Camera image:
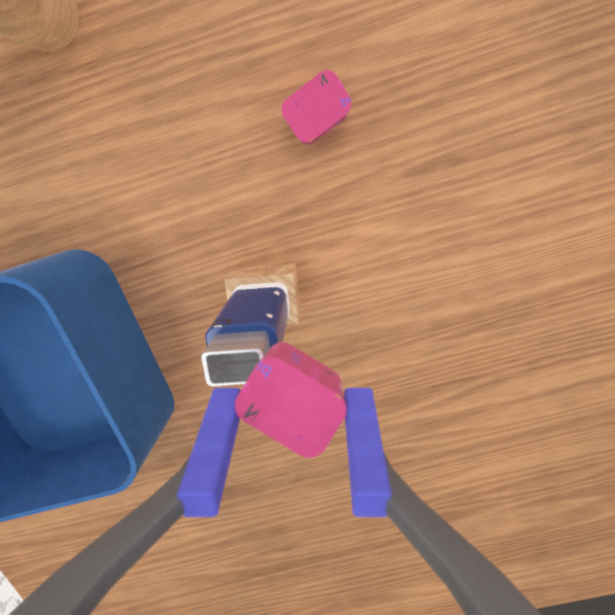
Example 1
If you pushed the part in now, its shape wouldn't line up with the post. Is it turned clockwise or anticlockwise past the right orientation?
It's turned clockwise past it.
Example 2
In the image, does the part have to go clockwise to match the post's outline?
No.
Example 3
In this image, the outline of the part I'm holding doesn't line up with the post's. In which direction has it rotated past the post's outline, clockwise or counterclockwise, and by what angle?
Clockwise, 35.9°.
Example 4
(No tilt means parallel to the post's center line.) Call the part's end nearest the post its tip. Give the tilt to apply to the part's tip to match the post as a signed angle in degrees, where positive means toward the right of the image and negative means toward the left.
-4.9°
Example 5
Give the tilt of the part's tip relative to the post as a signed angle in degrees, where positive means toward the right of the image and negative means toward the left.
+4.9°
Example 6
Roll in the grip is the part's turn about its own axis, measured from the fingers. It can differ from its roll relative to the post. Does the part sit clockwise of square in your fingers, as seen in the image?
Yes
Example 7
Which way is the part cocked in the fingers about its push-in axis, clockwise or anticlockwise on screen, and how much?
clockwise, 31.4°
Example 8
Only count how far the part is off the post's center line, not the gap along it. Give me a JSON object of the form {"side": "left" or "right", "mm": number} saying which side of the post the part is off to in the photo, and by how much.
{"side": "right", "mm": 20.9}
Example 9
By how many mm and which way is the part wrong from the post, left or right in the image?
20.9 mm right
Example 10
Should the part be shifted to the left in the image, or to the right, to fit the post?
It should be shifted to the left.
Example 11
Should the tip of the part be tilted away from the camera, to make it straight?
No
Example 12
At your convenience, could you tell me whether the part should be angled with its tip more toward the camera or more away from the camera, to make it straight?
Toward
